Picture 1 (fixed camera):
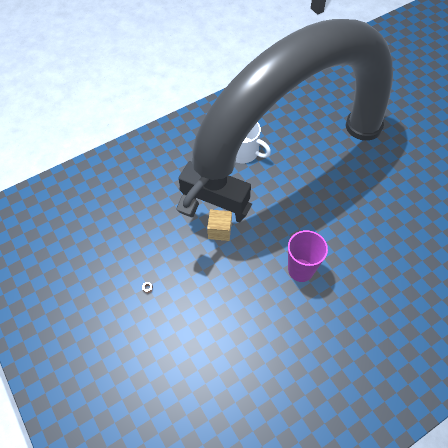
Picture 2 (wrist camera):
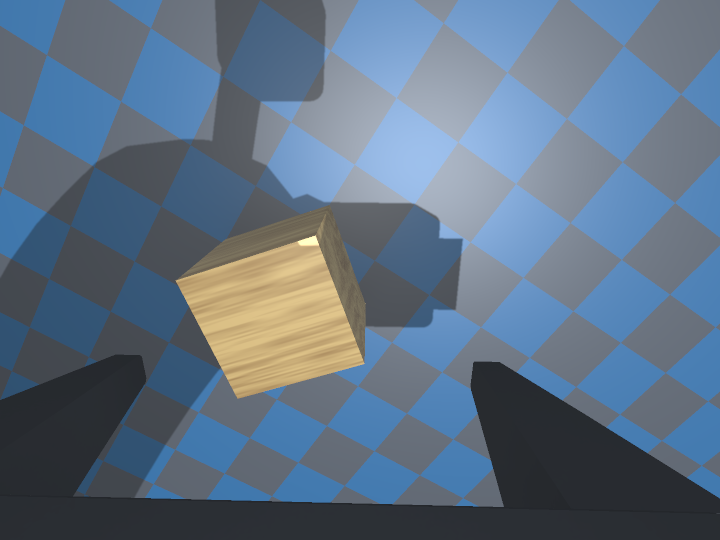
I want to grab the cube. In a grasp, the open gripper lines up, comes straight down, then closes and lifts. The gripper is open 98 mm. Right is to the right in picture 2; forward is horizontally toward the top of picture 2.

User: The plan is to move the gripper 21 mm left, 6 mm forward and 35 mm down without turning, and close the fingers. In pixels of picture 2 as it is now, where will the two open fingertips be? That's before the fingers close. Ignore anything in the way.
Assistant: [133, 299] and [393, 303]

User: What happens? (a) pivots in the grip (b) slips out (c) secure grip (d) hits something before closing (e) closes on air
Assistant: c
